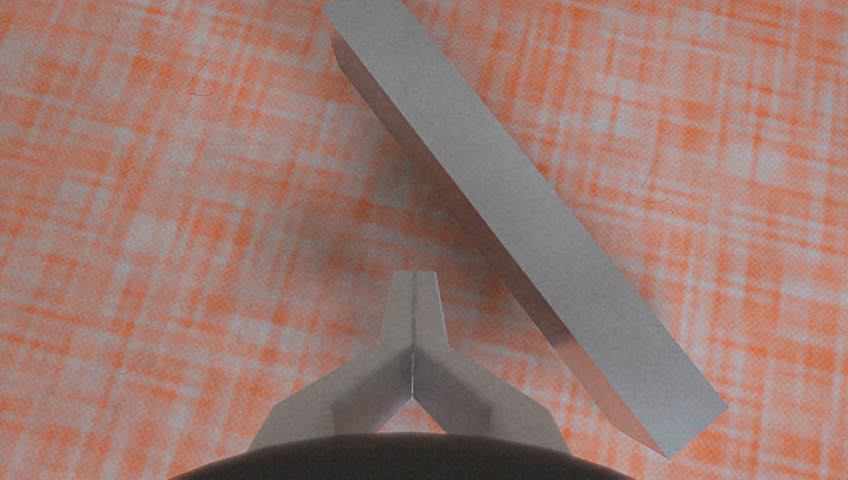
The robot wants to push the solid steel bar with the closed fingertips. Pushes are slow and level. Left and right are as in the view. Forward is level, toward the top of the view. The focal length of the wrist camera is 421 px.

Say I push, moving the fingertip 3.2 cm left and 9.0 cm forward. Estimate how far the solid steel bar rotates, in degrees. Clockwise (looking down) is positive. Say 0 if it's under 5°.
0

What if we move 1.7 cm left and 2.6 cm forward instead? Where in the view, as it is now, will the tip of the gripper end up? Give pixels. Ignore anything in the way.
[354, 203]
